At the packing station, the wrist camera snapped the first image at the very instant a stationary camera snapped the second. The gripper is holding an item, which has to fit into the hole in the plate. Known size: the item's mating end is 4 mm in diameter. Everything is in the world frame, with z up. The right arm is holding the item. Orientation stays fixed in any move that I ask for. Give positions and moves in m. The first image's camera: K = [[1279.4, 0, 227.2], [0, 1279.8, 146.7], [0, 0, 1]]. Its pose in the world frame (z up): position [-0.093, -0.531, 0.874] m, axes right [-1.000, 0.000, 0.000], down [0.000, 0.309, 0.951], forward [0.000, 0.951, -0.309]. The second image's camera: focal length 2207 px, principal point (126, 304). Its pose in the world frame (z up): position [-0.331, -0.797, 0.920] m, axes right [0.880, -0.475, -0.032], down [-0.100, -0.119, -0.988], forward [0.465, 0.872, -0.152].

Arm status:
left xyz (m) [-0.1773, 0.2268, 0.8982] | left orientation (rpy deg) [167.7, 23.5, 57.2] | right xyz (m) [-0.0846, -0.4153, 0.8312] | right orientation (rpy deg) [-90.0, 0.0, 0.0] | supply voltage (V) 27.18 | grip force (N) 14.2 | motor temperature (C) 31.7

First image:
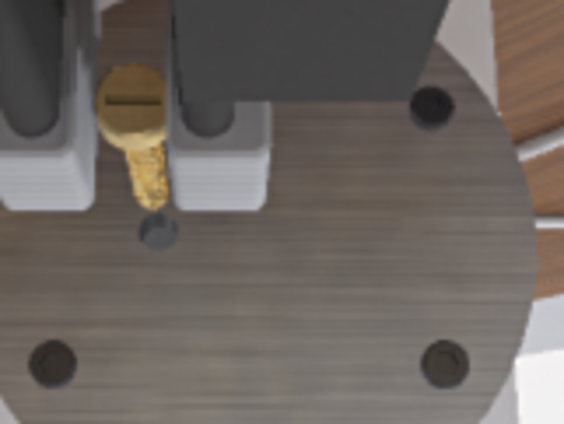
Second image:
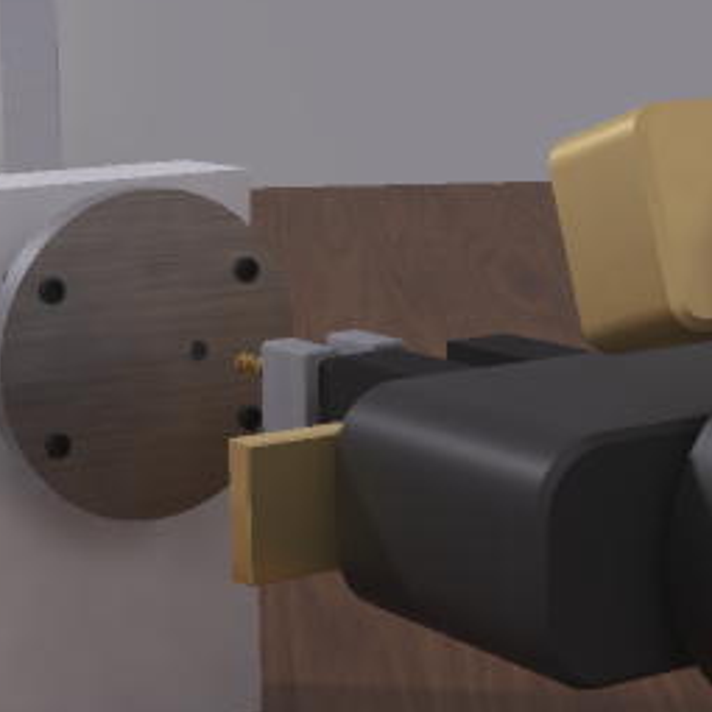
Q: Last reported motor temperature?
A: 31.7 C

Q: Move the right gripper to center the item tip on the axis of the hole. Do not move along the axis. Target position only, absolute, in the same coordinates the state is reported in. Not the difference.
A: [-0.0843, -0.4153, 0.8307]

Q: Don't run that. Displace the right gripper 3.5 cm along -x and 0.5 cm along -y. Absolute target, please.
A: [-0.1196, -0.4203, 0.8312]
